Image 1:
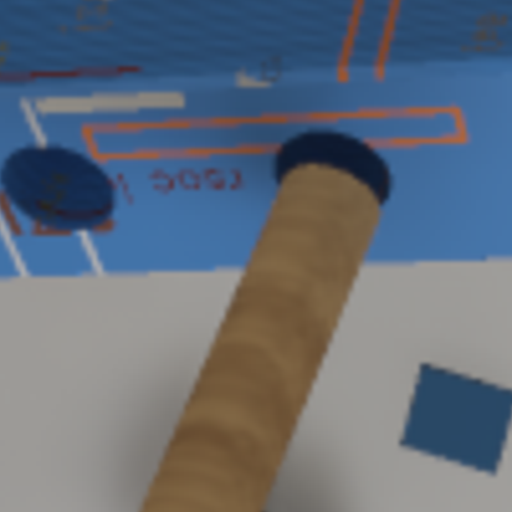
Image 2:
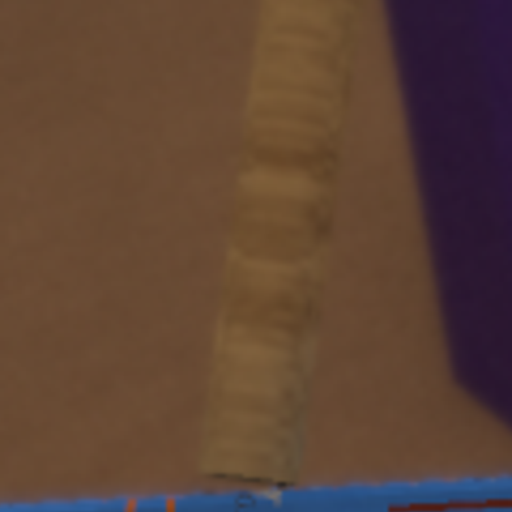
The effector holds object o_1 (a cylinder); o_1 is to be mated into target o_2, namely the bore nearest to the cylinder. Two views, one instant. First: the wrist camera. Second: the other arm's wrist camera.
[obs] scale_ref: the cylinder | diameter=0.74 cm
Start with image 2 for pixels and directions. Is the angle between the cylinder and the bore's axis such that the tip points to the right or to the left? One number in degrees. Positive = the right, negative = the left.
-11
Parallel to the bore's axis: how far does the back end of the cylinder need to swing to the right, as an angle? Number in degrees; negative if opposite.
-11
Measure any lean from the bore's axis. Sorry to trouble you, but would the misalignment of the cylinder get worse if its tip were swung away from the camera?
No
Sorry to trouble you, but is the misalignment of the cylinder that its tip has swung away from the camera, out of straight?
No
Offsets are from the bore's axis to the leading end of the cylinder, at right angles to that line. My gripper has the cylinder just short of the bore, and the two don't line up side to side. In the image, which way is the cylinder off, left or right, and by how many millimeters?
Right, 0.6 mm
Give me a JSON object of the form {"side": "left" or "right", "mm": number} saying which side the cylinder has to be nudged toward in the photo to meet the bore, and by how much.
{"side": "left", "mm": 0.6}
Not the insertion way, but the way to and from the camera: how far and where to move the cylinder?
1.4 mm closer to the camera
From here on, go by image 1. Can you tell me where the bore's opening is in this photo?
[332, 176]
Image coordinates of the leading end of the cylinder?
[331, 200]
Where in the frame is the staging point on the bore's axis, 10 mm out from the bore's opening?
[307, 276]
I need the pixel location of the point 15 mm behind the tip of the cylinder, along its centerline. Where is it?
[262, 365]
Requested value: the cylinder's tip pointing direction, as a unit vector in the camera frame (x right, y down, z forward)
[0.28, -0.84, 0.46]
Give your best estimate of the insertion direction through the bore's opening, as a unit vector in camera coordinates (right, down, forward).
[0.12, -0.80, 0.58]
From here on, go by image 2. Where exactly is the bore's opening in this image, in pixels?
[240, 492]
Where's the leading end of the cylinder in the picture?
[248, 479]
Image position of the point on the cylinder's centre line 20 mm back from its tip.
[283, 215]
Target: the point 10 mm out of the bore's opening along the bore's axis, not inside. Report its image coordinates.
[231, 356]
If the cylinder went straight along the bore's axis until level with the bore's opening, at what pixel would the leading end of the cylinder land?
[248, 491]
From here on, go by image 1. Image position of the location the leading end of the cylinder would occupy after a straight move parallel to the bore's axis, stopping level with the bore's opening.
[333, 192]
